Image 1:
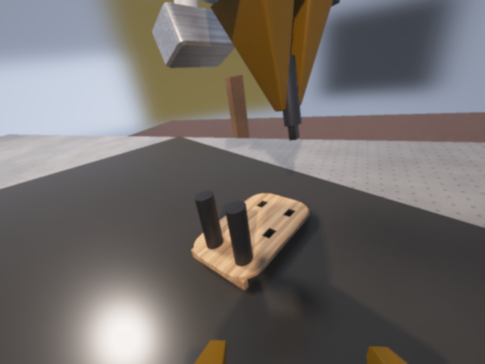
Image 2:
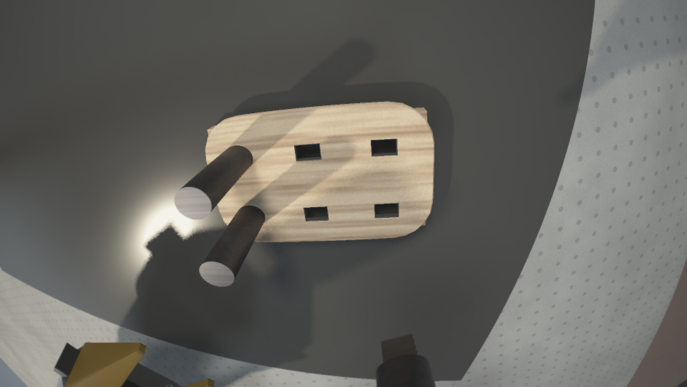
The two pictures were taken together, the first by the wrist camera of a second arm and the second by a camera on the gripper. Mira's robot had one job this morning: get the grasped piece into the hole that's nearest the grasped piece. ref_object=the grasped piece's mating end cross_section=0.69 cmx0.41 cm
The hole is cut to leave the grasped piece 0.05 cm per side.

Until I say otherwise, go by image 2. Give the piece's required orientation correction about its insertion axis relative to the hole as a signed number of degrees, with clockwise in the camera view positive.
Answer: 14°
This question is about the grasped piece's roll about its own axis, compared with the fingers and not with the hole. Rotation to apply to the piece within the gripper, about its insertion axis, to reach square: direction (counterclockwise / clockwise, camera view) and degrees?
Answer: clockwise, 20°
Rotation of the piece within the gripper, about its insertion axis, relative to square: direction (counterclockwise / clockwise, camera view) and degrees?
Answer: counterclockwise, 20°
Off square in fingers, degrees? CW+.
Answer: -20°
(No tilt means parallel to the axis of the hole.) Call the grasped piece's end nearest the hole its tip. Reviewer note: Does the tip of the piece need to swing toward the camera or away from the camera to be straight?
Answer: The tip needs to swing 7° toward the camera.
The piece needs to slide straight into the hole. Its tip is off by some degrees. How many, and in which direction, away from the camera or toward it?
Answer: 7 degrees, away from the camera.
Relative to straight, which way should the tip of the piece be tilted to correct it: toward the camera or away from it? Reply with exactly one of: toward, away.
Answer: toward
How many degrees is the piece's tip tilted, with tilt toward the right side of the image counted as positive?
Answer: -4°
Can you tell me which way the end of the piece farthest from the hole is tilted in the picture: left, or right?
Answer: Right
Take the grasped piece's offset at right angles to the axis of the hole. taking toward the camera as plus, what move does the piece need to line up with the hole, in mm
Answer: +4.8 mm
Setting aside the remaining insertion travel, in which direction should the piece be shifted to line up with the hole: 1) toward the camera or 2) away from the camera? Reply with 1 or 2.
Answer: 1
